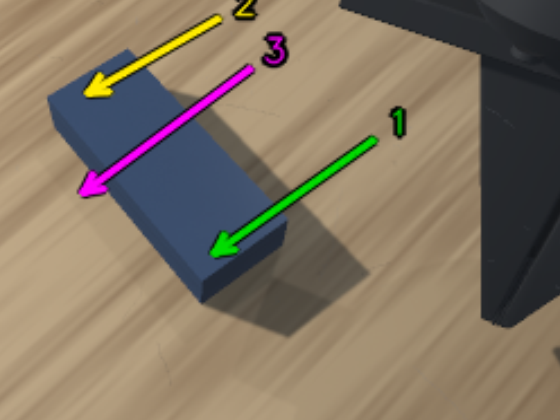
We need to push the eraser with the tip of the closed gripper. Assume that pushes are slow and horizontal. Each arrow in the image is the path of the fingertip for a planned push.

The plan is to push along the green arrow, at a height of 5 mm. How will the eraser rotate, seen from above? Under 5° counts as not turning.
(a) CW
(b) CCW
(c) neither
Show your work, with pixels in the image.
The push goes from [373, 140] to [215, 252].
In the image, it goes mostly left.
The center of mass is at [162, 169].
The push's line passes below the center of mass.
Pushing left, below the center of mass, turns it clockwise.
Answer: a
